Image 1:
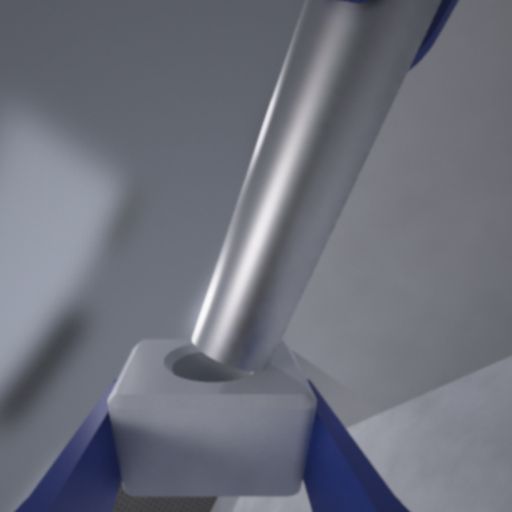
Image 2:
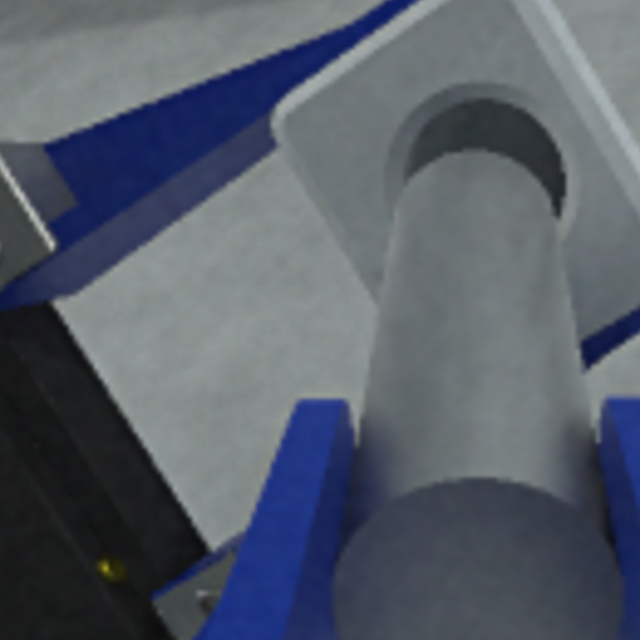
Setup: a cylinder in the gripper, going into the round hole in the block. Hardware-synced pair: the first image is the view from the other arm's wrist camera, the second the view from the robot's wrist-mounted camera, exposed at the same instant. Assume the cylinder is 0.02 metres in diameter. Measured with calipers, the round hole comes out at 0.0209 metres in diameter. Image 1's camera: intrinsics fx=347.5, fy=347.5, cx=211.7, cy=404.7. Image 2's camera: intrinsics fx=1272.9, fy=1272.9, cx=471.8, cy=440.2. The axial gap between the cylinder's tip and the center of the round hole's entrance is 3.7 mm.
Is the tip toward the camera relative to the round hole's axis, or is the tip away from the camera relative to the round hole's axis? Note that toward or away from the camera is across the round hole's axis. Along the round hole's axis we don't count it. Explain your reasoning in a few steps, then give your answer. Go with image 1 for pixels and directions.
Tip at (230, 350), round hole at (212, 359)
Gap along the axis ≈ 3.7 mm
Pushed straight in, it lands at (230, 364)
Its miss has a component of 4.5 px toward the camera
Scale that way ≈ 1.64 px/mm
Offset = 4.5 / 1.64 = 2.7 mm
Answer: Toward
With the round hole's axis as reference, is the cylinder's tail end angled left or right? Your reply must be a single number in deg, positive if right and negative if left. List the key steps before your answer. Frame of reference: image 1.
Tip at (230, 350)
50 mm back along its center line: (332, 99)
If it were straight, that would be at (239, 75)
The difference has a component of 96.2 px right
At about 5.8 px/mm, that's 96.2 / 5.8 = 16.6 mm
Its tail end leans asin(16.6 / 50) = 19° that way, so its tip points left
Answer: 19
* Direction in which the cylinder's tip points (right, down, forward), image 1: [-0.33, 0.81, 0.47]
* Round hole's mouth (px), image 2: (480, 185)
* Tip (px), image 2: (474, 231)
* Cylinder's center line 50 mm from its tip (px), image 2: (475, 418)
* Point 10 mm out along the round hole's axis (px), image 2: (463, 187)
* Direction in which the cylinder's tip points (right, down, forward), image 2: [0.00, -0.47, 0.88]
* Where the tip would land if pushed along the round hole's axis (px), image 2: (480, 229)
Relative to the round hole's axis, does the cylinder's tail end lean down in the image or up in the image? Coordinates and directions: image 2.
Down
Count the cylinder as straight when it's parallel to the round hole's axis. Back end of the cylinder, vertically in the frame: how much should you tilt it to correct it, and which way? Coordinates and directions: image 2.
16°, up
